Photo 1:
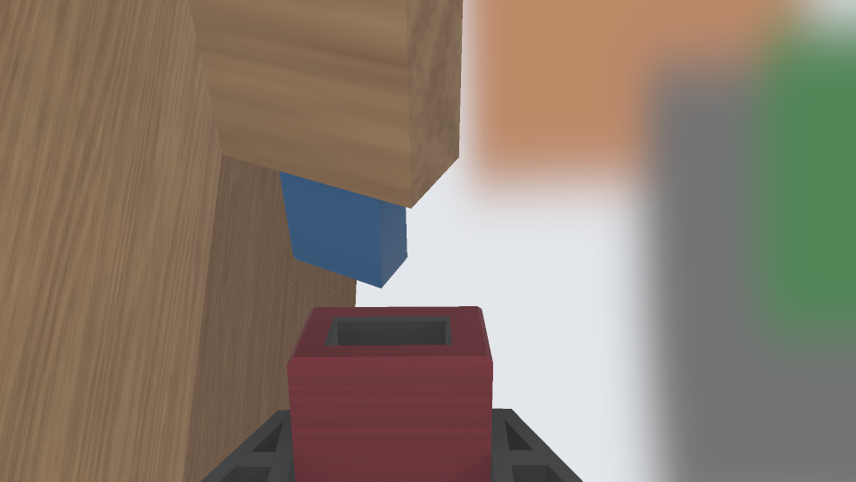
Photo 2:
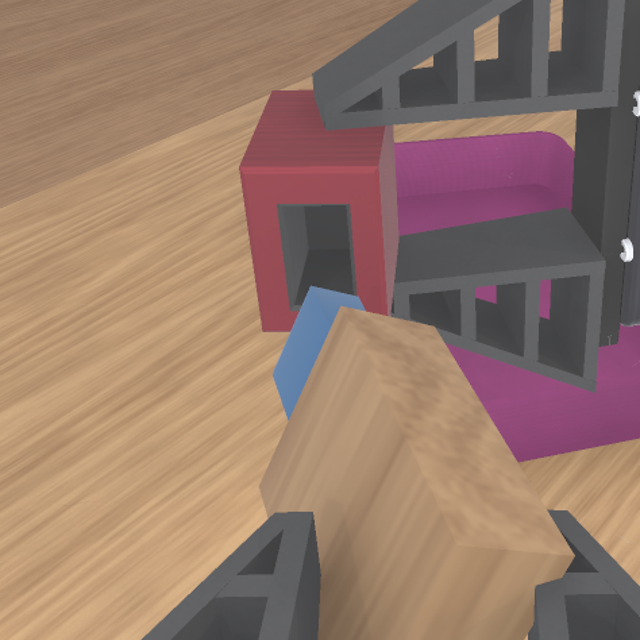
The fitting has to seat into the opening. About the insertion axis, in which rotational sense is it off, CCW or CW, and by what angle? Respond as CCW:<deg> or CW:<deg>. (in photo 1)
CW:27

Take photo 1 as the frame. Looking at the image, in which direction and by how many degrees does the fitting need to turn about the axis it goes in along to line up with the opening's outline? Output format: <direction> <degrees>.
counterclockwise 27

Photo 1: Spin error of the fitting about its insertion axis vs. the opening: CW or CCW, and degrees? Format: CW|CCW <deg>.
CW 27

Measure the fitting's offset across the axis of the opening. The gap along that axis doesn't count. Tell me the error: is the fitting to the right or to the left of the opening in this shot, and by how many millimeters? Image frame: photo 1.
To the left, 6.8 millimeters

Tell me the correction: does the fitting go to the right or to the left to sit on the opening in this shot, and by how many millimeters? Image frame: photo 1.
To the right, 6.8 millimeters

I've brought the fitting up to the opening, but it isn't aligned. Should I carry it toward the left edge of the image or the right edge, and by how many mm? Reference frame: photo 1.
The right edge, 6.8 mm

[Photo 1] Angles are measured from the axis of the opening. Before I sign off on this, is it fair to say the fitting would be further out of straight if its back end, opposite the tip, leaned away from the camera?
No

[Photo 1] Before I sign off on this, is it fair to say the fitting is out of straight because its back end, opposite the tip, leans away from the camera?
No

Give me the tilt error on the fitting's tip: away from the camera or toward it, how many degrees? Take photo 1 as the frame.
Away from the camera, 20°

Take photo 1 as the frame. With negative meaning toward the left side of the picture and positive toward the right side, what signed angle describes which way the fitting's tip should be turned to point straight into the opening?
-2°

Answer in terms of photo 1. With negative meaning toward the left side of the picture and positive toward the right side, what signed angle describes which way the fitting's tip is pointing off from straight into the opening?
+2°

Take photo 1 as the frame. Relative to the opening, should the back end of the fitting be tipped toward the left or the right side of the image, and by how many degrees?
Toward the right side, 2 degrees

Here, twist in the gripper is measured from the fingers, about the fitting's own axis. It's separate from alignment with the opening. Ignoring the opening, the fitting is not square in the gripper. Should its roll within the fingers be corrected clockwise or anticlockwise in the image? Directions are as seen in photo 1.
Anticlockwise

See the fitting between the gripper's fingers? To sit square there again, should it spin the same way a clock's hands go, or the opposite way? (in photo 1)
It should spin the opposite way to a clock's hands, by 27°.
